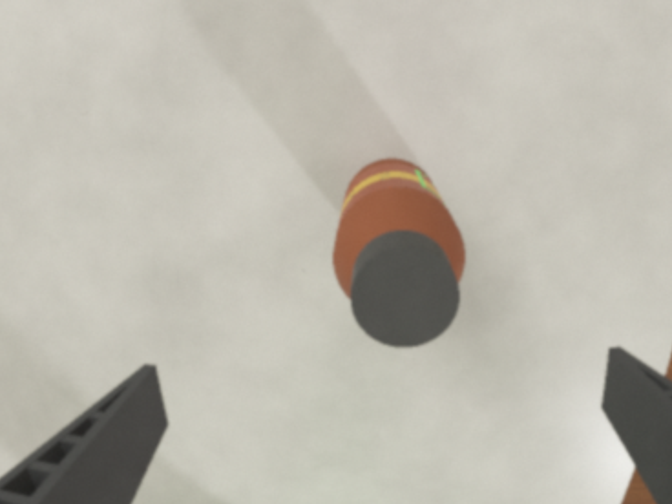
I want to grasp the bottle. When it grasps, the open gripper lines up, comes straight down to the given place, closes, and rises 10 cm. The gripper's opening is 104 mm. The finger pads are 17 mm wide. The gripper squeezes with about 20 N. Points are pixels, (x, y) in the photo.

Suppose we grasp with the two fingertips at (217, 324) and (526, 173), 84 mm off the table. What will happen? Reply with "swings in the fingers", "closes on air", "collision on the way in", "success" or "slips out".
success
